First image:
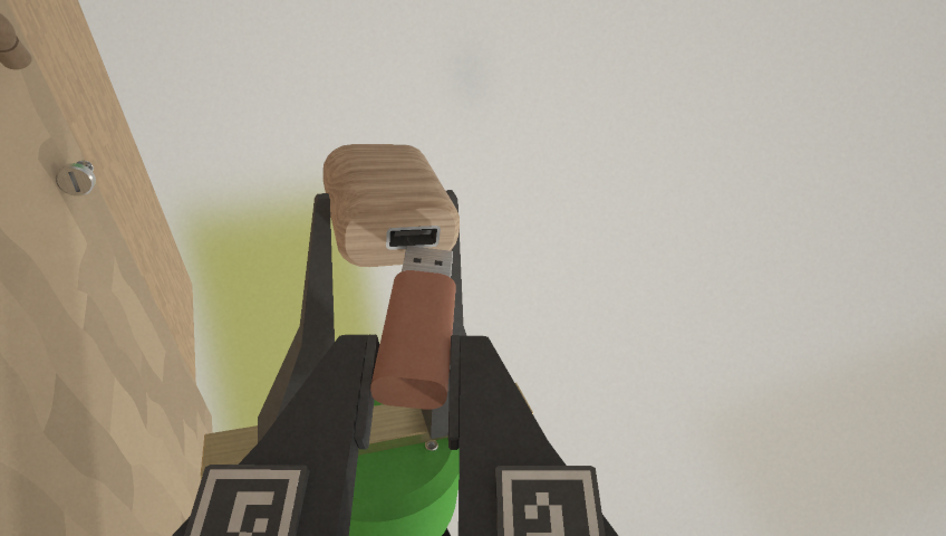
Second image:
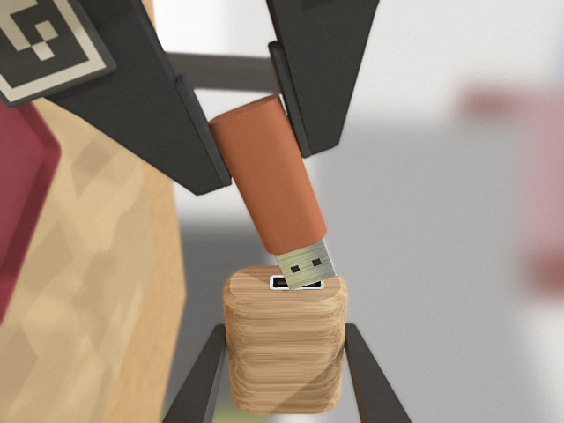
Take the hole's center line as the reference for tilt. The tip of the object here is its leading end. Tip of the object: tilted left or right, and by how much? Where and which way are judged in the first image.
Right by 20°
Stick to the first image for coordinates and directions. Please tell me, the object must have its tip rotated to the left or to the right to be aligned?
To the left.
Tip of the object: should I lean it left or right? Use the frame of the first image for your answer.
Left.
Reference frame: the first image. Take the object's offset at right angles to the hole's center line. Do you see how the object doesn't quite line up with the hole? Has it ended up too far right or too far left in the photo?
It's ended up too far right.
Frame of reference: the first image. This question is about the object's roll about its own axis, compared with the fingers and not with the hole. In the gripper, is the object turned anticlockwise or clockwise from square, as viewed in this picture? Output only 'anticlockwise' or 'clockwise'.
clockwise
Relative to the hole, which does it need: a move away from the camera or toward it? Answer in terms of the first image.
toward
